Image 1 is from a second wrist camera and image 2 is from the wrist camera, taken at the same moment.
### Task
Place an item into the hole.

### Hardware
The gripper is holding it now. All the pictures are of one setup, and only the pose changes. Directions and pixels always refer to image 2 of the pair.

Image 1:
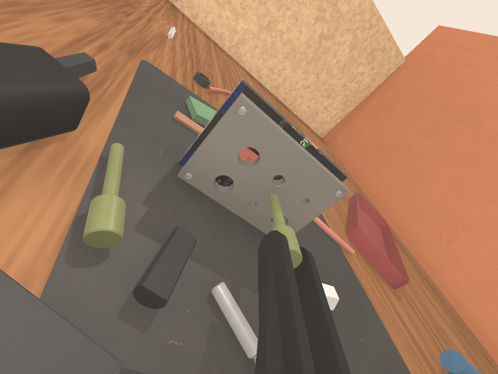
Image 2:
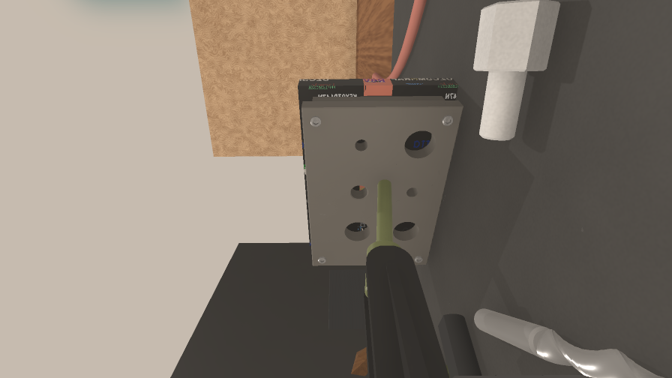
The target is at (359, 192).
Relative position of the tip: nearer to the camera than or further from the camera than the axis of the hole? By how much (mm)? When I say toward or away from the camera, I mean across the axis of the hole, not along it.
Nearer, 3.6 mm
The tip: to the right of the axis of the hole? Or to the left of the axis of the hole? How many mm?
Right, 12.1 mm
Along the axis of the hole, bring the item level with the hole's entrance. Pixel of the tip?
(384, 182)
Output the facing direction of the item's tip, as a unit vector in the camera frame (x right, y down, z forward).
[0.12, -0.62, 0.77]

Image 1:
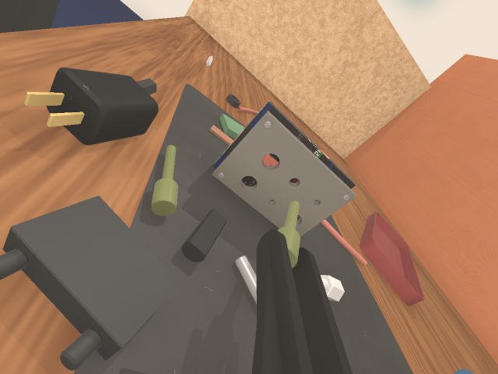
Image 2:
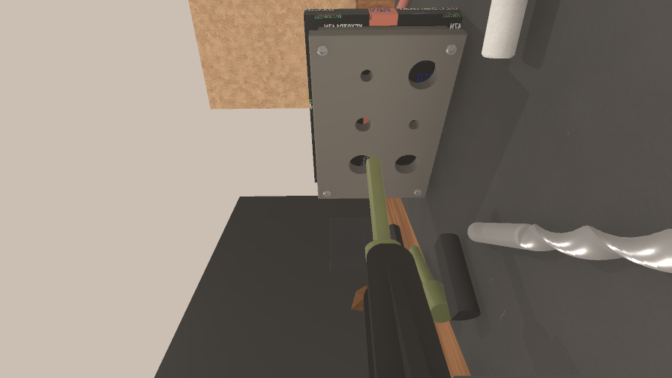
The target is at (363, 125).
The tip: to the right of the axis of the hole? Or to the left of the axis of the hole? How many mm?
Right, 1.9 mm
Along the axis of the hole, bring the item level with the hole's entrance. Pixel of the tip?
(367, 125)
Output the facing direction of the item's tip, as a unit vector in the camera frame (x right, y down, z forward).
[-0.02, -0.82, 0.58]

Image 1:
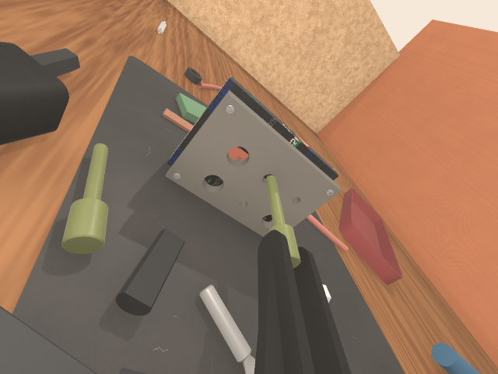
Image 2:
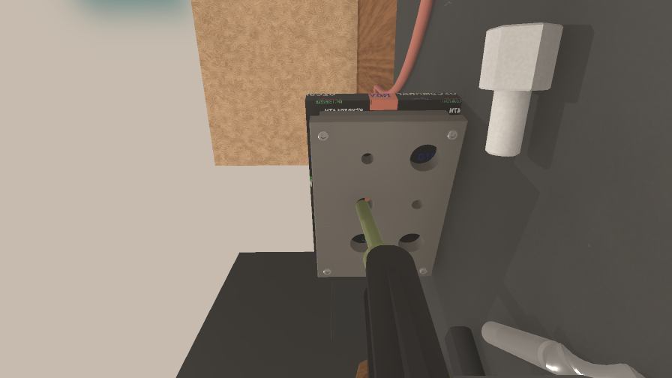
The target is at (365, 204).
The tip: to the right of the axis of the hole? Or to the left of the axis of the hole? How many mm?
Left, 1.4 mm
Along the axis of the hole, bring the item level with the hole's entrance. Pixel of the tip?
(361, 204)
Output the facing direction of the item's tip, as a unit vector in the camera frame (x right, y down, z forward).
[-0.10, -0.43, 0.90]

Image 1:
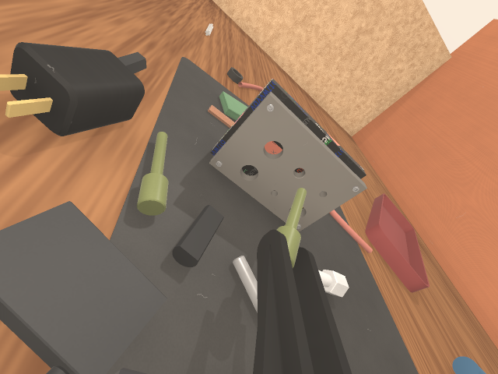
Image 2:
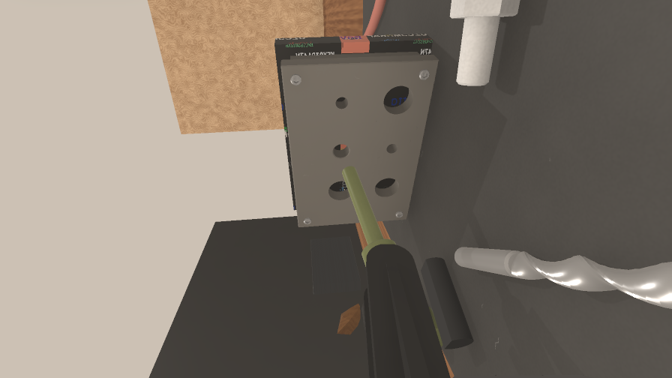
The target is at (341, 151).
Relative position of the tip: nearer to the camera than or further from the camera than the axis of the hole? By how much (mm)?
Nearer, 2.1 mm
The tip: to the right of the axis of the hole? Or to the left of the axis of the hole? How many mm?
Right, 1.5 mm
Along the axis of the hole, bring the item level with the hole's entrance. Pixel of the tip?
(343, 147)
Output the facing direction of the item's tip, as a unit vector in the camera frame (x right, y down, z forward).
[-0.24, -0.74, 0.63]
